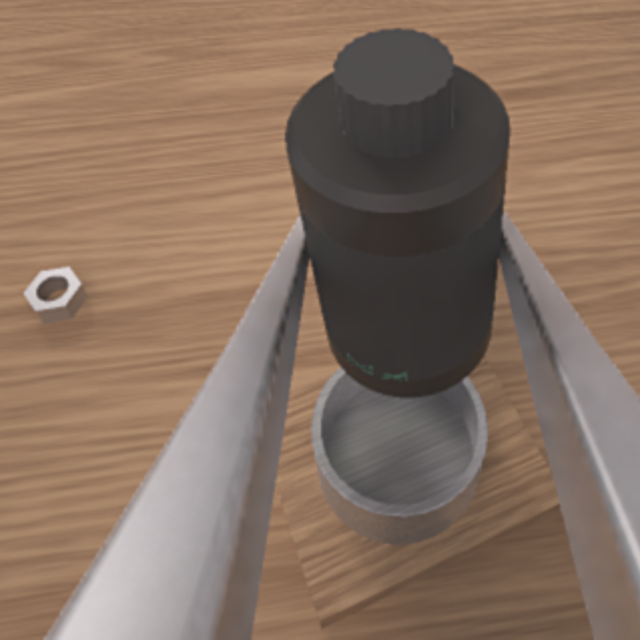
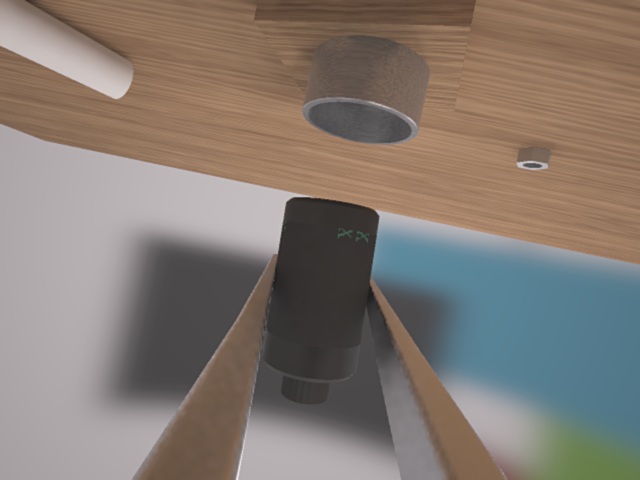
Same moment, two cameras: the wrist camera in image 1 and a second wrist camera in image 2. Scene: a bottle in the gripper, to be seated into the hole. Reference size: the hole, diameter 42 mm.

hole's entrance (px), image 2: [359, 124]
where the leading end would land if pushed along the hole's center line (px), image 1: [406, 386]
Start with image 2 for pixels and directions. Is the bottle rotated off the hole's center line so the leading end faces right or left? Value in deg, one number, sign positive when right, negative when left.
-3
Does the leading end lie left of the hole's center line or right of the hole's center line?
left
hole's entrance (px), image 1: [399, 422]
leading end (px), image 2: [333, 205]
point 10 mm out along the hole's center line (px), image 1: [400, 405]
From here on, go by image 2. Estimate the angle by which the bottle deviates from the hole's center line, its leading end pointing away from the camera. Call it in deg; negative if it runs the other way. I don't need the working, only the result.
0
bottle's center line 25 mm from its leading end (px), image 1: [405, 263]
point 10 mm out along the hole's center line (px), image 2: [353, 149]
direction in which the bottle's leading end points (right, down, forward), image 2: [0.15, -0.99, 0.01]
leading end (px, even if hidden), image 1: [409, 323]
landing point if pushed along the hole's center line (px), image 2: [348, 131]
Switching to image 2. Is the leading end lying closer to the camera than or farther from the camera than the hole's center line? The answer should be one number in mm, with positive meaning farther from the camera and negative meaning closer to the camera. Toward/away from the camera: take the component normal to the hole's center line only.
10
